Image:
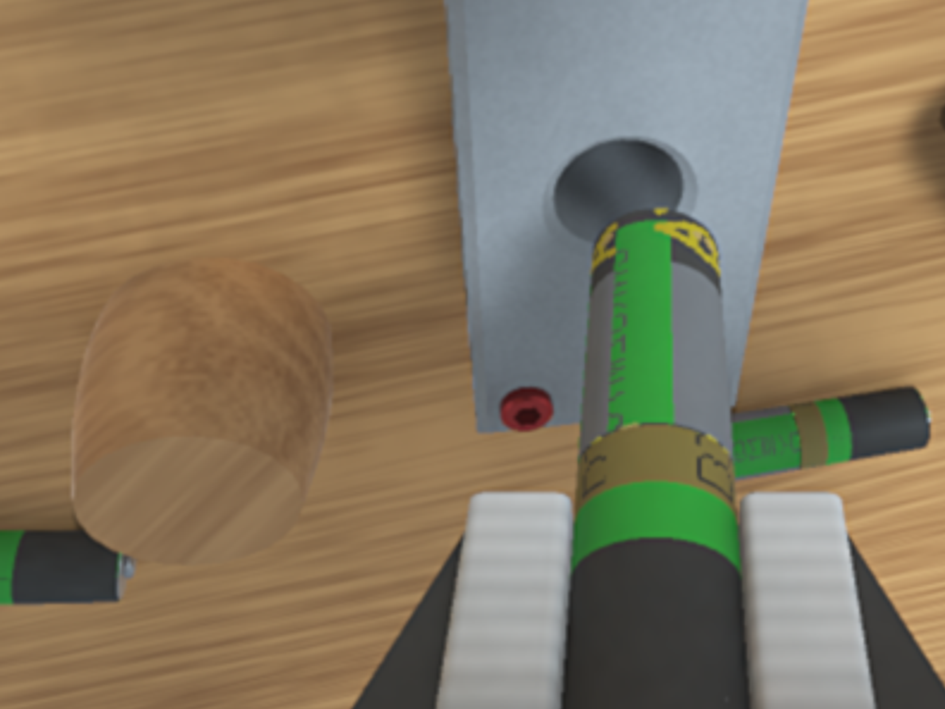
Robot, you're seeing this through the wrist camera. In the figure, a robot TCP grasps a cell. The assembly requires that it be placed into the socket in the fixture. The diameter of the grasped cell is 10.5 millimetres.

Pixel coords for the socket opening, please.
[621, 201]

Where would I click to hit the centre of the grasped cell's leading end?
[655, 254]

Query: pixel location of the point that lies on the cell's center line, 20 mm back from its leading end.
[655, 447]

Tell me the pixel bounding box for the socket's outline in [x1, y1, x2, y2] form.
[554, 146, 686, 252]

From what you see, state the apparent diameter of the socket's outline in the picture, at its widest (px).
133

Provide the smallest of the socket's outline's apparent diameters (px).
103

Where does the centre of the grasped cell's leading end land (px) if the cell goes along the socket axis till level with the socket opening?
[628, 165]

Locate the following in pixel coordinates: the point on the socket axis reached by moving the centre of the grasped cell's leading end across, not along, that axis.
[646, 291]

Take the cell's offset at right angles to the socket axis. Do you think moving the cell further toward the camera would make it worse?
Yes

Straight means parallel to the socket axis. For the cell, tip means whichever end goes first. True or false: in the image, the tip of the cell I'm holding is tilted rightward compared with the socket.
True

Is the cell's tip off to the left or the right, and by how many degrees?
The right, 11°

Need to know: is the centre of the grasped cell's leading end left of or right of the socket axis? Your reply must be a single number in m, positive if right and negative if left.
0.0016
